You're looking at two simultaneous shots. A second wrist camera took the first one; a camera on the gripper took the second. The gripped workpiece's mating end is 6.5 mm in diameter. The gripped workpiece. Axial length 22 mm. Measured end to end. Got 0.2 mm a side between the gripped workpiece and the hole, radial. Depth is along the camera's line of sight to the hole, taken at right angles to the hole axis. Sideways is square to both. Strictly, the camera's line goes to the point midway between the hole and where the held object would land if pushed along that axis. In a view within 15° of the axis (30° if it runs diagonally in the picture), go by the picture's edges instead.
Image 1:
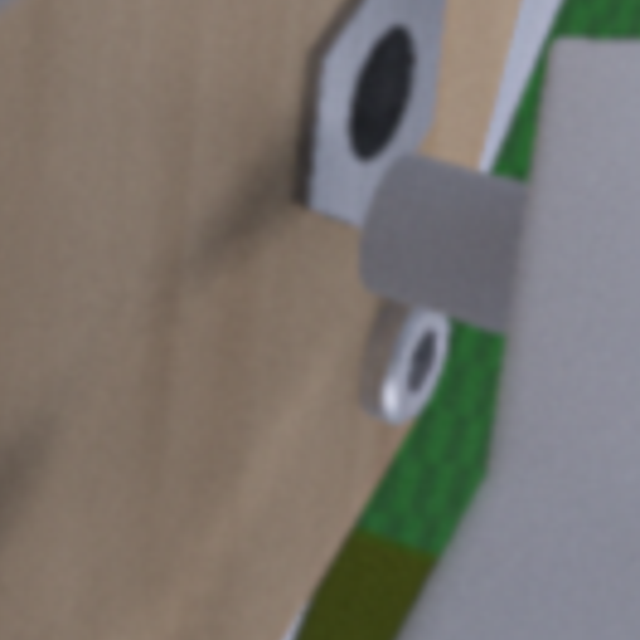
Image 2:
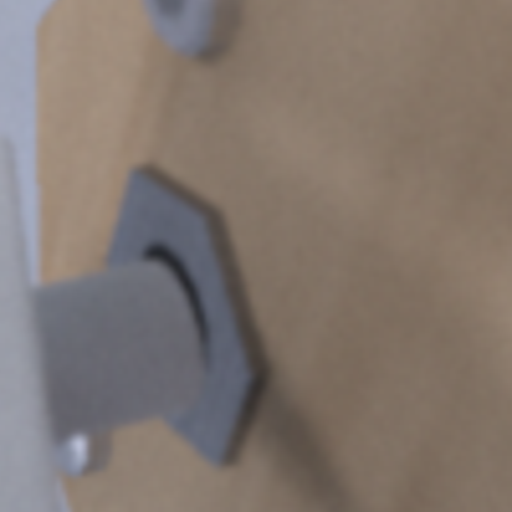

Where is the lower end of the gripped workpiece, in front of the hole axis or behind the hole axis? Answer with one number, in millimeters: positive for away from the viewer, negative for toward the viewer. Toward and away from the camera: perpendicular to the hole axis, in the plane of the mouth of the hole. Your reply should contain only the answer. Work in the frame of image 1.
-1.4
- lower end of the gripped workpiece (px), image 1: (393, 221)
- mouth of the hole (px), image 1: (382, 93)
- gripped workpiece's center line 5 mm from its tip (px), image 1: (487, 249)
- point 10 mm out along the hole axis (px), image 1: (565, 142)
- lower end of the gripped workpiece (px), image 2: (167, 334)
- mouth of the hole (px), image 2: (172, 314)
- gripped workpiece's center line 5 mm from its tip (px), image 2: (67, 358)
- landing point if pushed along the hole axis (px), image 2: (228, 319)
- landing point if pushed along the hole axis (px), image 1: (336, 205)
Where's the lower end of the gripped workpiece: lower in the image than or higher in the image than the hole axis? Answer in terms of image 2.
lower
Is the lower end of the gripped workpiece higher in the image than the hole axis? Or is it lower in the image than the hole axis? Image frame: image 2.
lower
